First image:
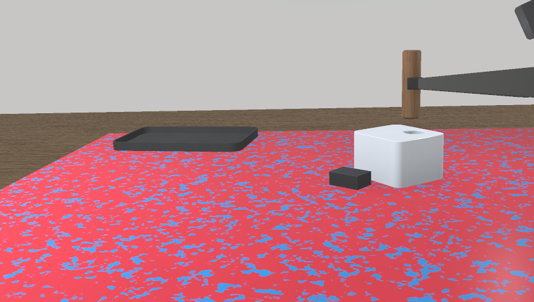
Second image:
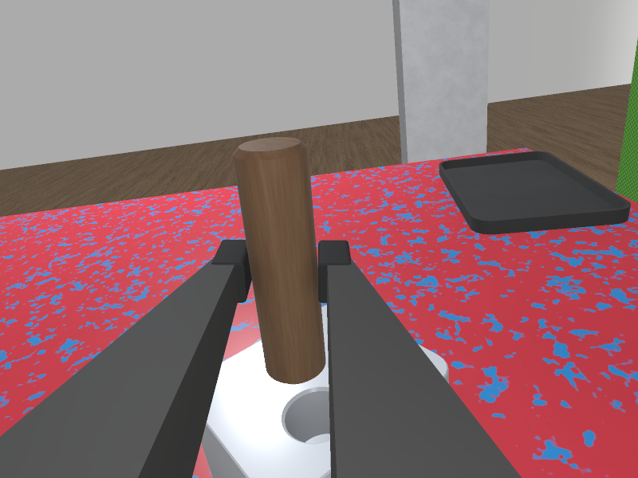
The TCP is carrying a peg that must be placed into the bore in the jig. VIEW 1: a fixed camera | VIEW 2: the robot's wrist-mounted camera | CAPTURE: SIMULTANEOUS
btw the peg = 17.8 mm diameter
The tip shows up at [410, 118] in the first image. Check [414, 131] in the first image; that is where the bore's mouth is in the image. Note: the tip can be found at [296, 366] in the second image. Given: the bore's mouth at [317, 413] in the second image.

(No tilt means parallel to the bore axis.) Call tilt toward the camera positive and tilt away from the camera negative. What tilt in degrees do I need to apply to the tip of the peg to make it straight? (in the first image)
-3°
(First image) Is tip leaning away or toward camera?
toward
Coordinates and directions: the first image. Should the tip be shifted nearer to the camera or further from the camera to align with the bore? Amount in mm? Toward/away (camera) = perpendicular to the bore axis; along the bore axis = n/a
4.8 mm further
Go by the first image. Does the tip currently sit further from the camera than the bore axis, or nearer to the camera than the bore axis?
Nearer
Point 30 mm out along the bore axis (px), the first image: [415, 102]
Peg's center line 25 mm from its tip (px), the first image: [411, 92]
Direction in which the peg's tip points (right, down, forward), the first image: [0.02, 0.99, 0.16]
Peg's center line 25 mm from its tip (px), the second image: [287, 294]
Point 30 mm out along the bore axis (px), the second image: [302, 331]
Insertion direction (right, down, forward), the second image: [0.13, 0.91, 0.40]
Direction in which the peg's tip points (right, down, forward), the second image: [0.07, 0.91, 0.41]
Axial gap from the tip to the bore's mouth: 14.7 mm
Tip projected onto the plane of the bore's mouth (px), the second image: [303, 404]
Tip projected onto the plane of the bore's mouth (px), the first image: [410, 132]
